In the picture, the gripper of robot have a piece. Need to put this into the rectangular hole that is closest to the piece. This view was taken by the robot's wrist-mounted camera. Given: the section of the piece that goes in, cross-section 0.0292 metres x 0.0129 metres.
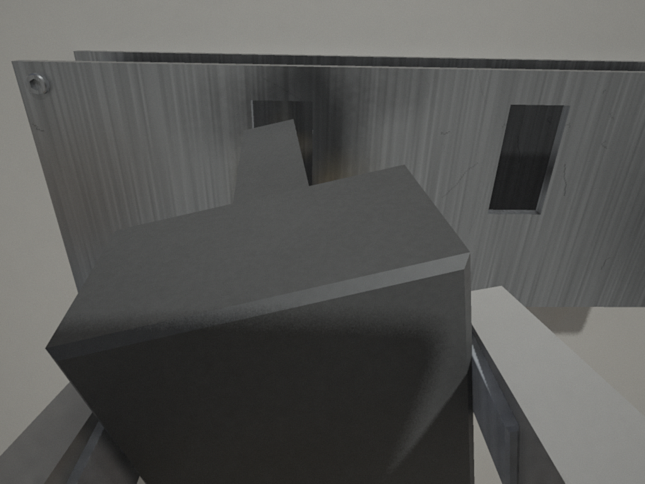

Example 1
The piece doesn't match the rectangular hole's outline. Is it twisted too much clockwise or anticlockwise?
anticlockwise
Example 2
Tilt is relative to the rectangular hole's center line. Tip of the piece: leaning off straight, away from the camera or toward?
Toward
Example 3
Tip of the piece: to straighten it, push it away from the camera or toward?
Away
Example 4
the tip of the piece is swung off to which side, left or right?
left
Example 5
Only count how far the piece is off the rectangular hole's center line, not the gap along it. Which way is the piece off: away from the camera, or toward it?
away
